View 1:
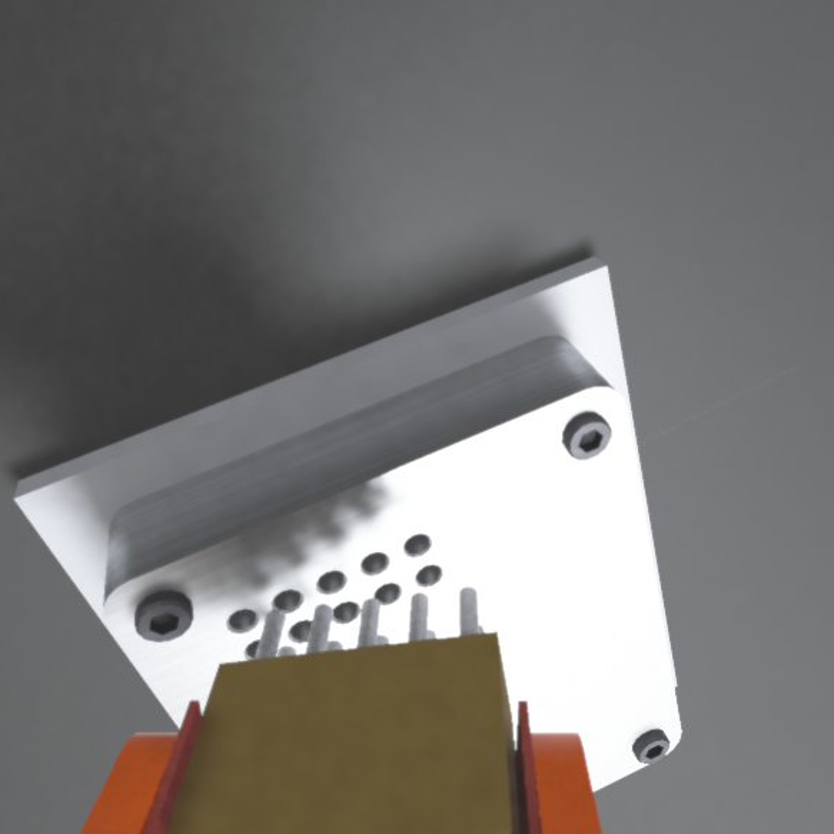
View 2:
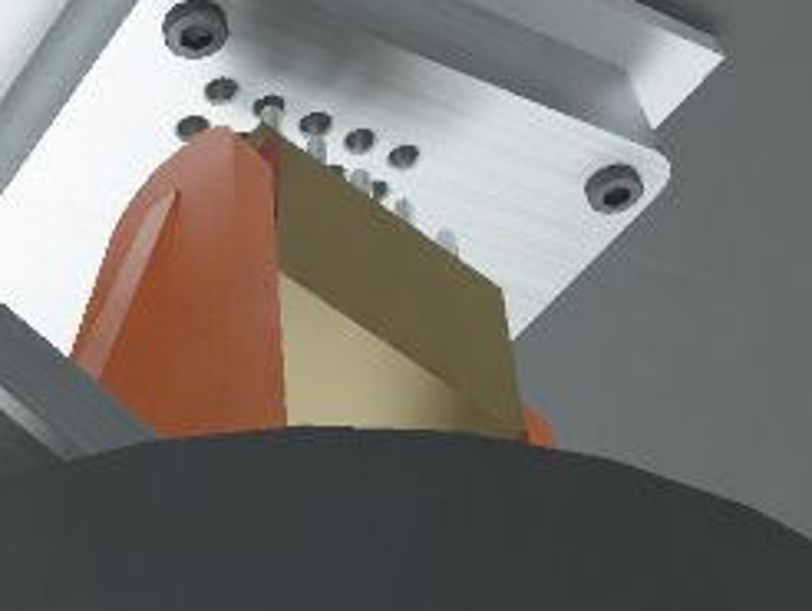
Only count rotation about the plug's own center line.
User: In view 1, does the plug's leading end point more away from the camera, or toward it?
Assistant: Away

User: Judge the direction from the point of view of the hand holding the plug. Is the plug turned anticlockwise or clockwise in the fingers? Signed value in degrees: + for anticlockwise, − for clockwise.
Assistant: 8.7
